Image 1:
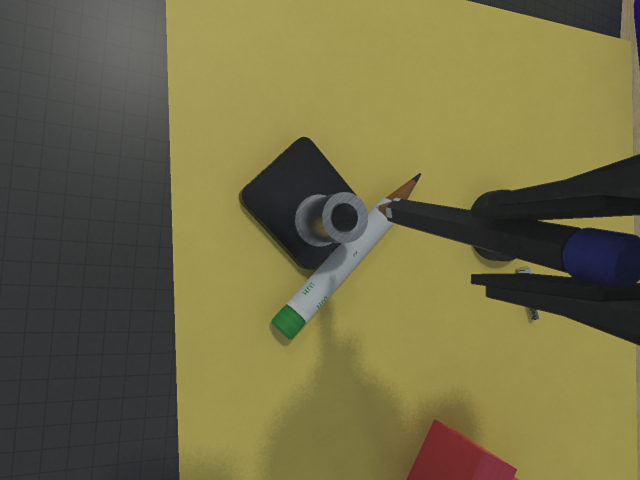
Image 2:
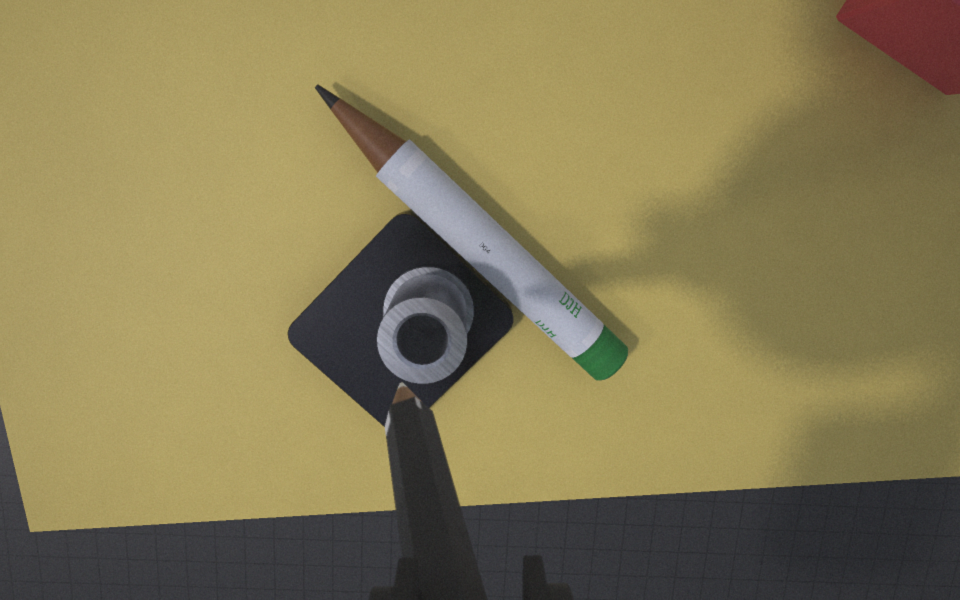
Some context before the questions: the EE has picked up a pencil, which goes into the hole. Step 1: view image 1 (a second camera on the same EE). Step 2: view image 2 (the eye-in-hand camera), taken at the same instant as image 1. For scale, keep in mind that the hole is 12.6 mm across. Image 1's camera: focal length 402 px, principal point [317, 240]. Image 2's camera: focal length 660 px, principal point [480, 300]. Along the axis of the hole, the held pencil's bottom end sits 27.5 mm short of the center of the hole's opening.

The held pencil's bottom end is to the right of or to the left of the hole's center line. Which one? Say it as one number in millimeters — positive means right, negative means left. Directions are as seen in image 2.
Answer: -2.1
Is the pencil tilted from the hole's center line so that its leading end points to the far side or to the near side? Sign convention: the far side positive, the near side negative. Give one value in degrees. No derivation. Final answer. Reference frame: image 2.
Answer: -1
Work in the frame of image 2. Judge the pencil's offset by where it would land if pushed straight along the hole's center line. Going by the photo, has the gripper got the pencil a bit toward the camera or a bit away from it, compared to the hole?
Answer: A bit away from the camera, 1.4 mm.
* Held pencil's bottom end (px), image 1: [377, 207]
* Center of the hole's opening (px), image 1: [345, 217]
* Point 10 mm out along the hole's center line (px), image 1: [356, 216]
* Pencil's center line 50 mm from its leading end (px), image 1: [465, 226]
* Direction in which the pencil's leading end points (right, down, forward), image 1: [-0.30, -0.18, 0.94]
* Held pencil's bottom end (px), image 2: [401, 384]
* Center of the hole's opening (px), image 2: [422, 341]
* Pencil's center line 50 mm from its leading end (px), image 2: [434, 541]
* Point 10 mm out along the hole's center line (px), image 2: [419, 354]
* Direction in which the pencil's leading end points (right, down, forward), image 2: [-0.20, -0.29, 0.94]
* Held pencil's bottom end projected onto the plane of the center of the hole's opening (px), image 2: [412, 344]
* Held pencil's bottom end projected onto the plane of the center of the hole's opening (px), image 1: [344, 211]
